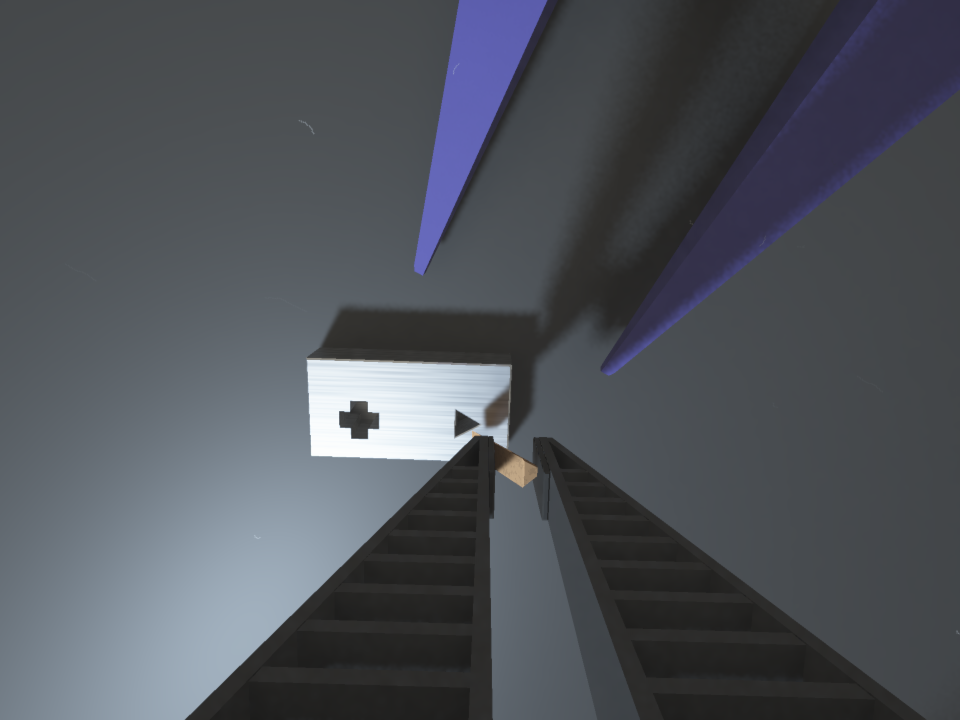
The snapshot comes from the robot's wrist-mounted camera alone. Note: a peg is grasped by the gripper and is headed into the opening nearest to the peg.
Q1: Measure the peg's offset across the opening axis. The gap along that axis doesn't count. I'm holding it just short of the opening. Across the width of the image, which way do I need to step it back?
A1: To the left.

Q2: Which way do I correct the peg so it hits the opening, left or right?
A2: left

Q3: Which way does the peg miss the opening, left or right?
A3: right

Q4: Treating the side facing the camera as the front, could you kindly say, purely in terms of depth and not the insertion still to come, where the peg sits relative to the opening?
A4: Behind it

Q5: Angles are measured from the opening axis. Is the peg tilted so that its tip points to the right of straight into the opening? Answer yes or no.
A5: no

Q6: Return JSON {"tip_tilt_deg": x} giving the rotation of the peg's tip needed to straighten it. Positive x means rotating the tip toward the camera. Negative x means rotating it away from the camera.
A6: {"tip_tilt_deg": 10.2}

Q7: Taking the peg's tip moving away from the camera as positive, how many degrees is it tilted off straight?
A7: 10.2°
